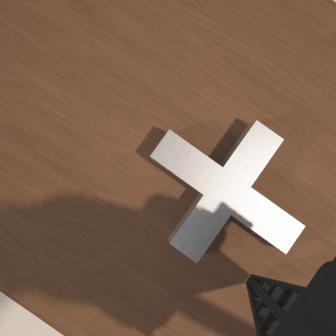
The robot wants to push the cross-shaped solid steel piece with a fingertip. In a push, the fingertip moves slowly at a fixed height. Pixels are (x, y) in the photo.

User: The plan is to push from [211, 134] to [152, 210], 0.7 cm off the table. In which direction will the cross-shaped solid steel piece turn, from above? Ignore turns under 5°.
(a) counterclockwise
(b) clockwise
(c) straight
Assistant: a
